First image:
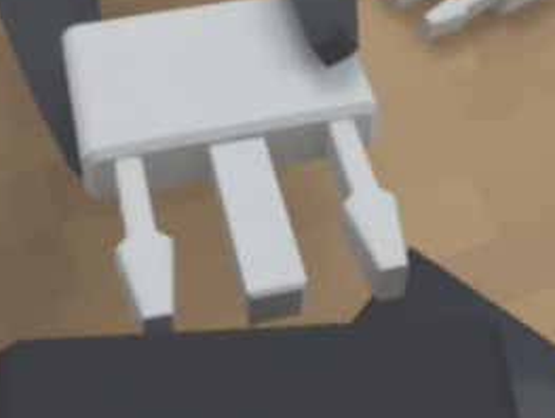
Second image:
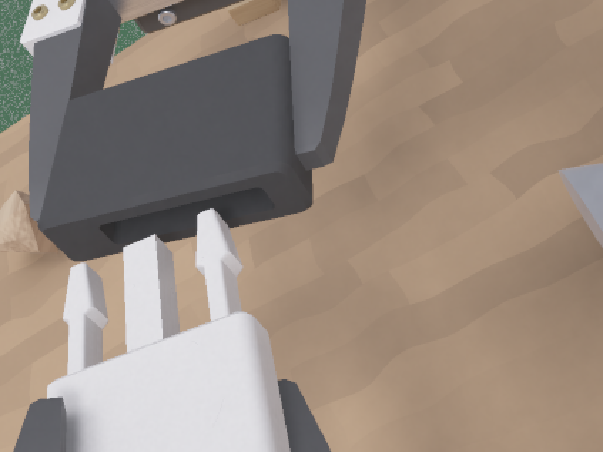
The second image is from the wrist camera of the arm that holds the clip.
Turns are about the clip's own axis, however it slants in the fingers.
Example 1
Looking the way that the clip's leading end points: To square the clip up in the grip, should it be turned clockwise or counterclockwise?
Clockwise
